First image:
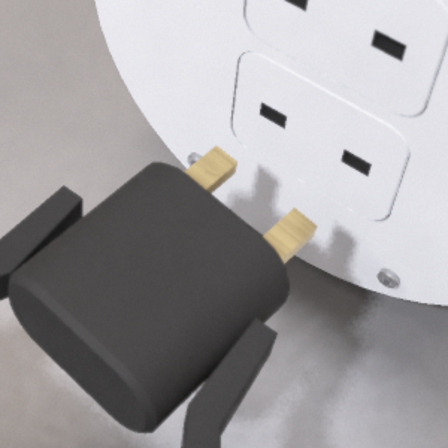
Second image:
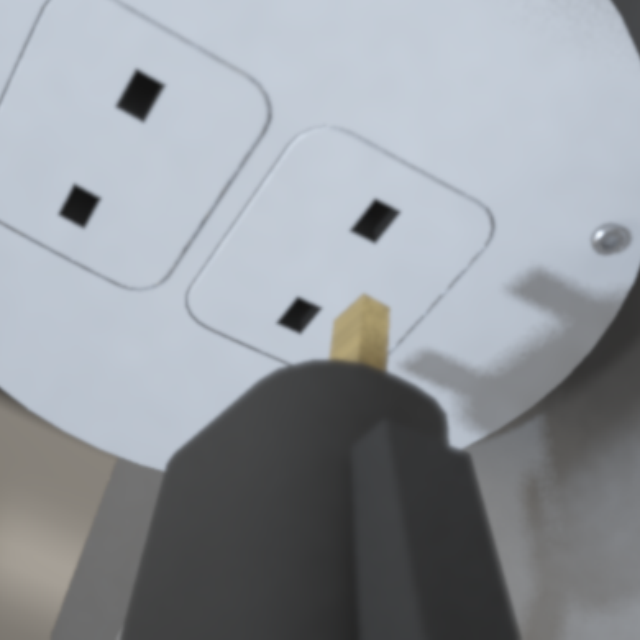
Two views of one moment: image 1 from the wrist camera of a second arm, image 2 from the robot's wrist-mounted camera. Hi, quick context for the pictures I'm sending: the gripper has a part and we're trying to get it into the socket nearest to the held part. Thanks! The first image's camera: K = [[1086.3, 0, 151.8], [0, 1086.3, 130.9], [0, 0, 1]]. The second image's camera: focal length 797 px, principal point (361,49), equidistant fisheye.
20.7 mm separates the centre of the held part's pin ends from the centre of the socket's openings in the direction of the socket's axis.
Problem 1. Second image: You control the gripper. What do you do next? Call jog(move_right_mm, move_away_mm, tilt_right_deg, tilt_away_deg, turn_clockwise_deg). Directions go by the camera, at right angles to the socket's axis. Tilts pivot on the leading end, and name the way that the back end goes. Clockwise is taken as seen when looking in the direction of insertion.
jog(3.3, 2.2, 6, -4, -3)

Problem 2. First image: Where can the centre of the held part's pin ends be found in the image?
(265,188)

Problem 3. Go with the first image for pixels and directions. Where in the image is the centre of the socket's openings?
(313,138)

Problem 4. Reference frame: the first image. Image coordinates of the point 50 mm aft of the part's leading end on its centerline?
(98,336)

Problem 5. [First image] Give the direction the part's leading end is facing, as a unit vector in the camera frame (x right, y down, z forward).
[0.69, -0.54, 0.48]

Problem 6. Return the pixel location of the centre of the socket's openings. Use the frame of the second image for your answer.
(335,270)

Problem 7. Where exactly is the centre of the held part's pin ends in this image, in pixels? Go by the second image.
(312,354)

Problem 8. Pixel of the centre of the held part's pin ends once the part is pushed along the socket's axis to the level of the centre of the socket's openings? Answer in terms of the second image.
(313,259)

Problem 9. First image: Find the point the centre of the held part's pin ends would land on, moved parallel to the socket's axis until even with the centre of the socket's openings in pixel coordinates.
(316,128)
